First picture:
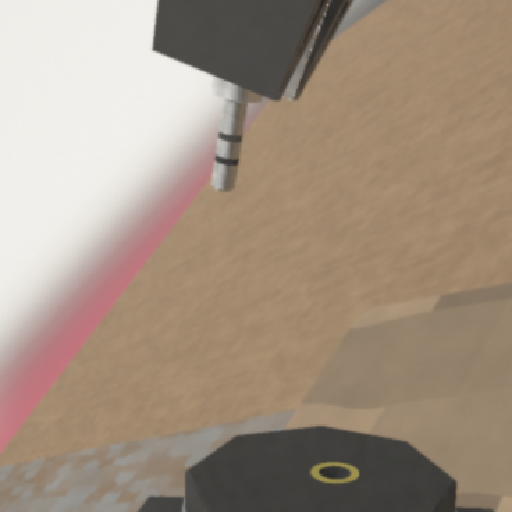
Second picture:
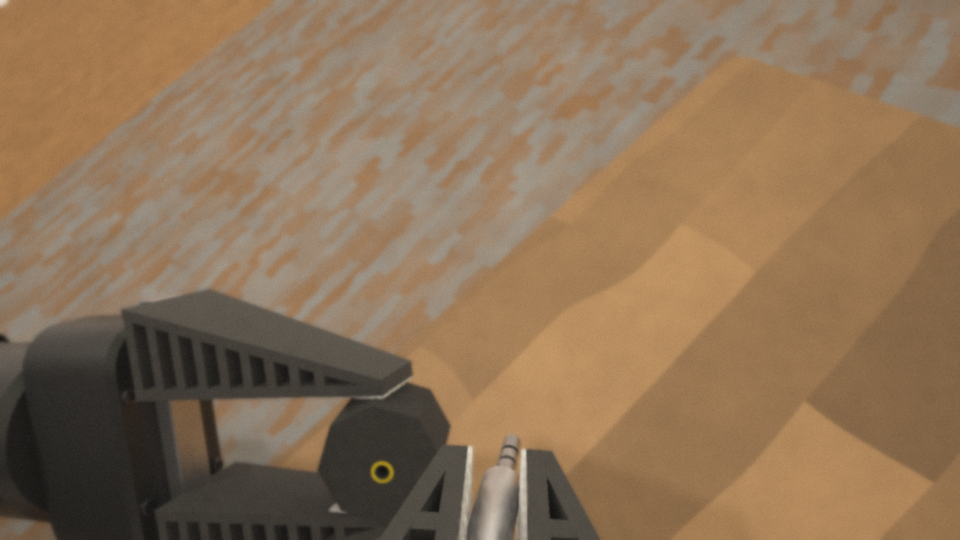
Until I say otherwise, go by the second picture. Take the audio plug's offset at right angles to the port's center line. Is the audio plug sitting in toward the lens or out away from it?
in

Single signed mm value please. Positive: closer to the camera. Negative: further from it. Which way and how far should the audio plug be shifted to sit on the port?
-28.2

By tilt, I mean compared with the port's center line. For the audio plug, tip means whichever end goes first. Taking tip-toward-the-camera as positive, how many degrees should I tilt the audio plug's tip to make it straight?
-12 degrees

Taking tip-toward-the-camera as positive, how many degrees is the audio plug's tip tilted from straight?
12 degrees

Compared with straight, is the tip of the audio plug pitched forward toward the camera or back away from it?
The tip is pitched forward toward the camera.

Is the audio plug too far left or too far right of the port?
right

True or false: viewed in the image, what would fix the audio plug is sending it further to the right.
False

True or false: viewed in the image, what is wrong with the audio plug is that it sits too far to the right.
True

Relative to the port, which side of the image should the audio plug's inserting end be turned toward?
Left

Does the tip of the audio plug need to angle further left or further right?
Further left

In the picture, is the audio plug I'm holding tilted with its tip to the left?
No
